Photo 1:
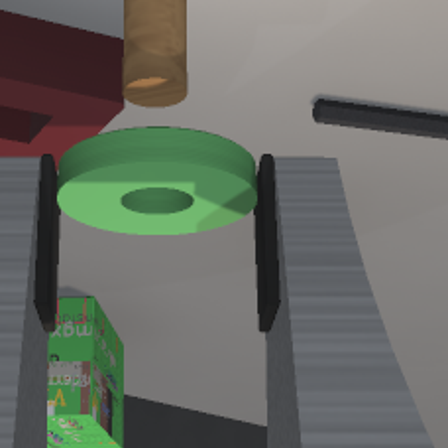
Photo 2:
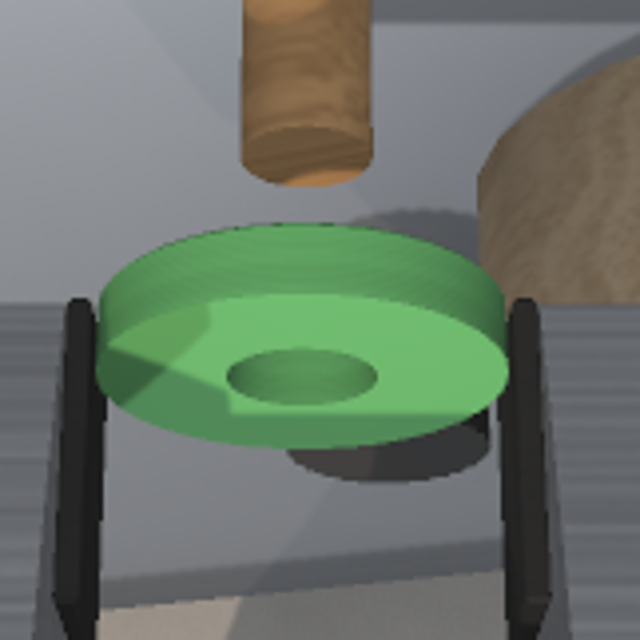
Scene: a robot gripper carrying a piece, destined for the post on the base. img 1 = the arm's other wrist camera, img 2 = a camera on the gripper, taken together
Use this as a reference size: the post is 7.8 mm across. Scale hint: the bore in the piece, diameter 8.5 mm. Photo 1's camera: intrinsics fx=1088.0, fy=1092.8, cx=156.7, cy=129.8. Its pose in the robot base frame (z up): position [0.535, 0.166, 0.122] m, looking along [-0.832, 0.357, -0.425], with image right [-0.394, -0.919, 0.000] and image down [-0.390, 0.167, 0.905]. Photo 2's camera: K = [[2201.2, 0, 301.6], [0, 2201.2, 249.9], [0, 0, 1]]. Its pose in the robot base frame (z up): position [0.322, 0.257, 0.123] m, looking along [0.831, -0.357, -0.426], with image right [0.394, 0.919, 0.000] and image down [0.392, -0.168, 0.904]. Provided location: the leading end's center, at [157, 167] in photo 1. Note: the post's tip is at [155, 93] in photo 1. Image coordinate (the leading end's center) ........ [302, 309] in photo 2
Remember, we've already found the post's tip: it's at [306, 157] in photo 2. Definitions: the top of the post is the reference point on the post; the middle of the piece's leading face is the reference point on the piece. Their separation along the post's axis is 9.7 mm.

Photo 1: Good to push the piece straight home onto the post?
Yes. It's lined up and straight, so guide it straight on.
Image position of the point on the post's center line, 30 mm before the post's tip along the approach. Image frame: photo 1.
[154, 340]
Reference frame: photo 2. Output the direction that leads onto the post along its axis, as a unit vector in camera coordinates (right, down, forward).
[0.00, -0.90, 0.43]
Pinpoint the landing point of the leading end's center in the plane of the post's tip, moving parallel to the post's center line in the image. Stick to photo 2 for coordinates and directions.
[302, 157]
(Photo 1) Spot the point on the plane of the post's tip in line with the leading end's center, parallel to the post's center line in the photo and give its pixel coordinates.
[157, 93]
